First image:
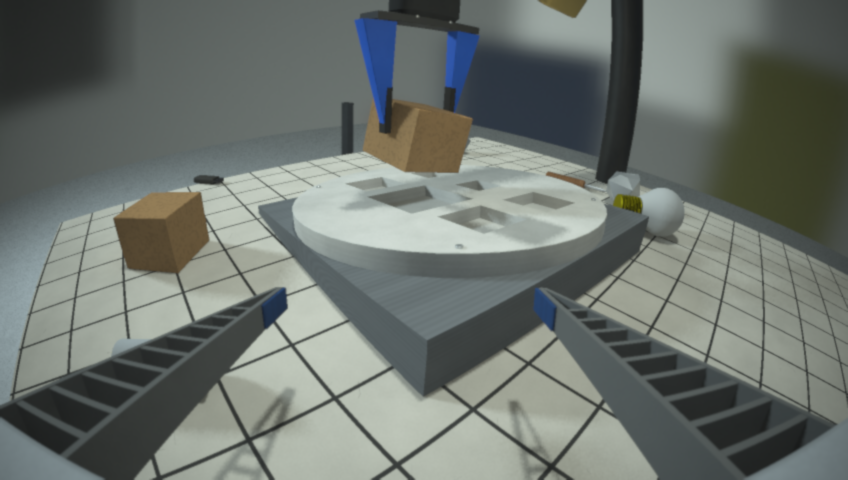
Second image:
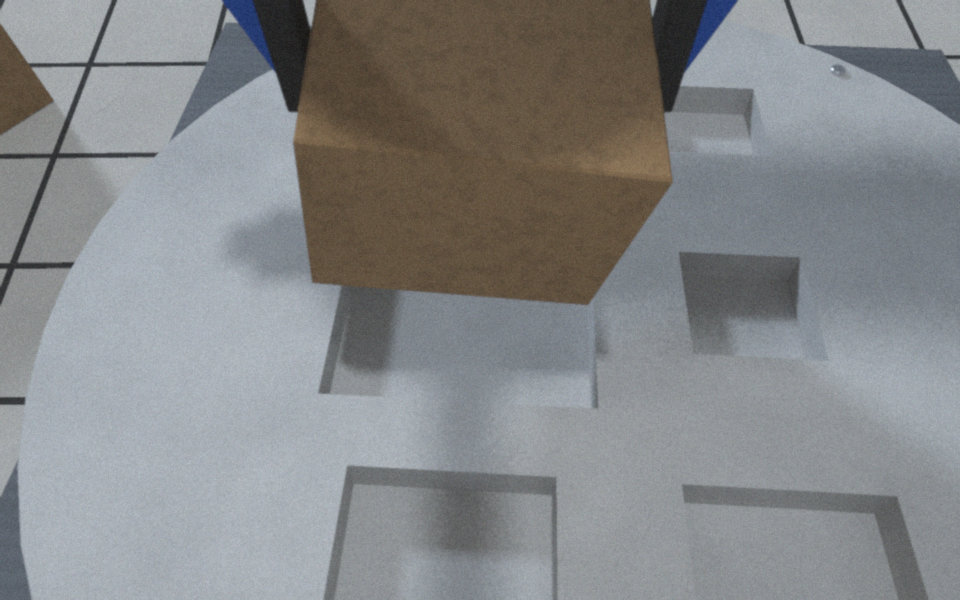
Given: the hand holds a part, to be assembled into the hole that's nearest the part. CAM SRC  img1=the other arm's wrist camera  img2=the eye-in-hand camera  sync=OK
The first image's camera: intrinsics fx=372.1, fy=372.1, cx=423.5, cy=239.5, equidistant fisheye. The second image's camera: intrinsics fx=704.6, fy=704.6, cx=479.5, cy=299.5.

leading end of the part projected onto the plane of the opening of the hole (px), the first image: (410, 196)

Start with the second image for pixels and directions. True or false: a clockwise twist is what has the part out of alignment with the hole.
False
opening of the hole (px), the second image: (466, 289)
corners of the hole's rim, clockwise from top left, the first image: (366, 196), (425, 185), (473, 198), (411, 213)
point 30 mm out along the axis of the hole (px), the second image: (465, 205)
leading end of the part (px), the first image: (410, 161)
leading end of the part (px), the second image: (457, 180)
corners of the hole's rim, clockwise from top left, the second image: (361, 193), (588, 204), (598, 408), (317, 393)
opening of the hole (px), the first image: (419, 197)

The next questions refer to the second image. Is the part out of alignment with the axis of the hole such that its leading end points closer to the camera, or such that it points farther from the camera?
farther

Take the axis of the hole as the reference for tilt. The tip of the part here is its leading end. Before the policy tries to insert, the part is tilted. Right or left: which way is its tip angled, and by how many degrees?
Left, 8 degrees

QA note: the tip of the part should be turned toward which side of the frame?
Right

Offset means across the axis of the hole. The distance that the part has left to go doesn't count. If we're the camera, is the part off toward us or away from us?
away from us

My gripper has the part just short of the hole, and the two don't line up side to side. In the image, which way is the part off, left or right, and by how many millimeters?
Left, 1.7 mm

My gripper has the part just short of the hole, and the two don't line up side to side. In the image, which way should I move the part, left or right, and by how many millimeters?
Right, 1.7 mm
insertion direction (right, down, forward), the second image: [-0.01, 0.59, 0.80]
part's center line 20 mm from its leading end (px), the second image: (469, 123)
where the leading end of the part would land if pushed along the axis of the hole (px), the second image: (459, 263)
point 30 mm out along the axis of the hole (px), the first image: (418, 161)
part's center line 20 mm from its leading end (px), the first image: (415, 138)
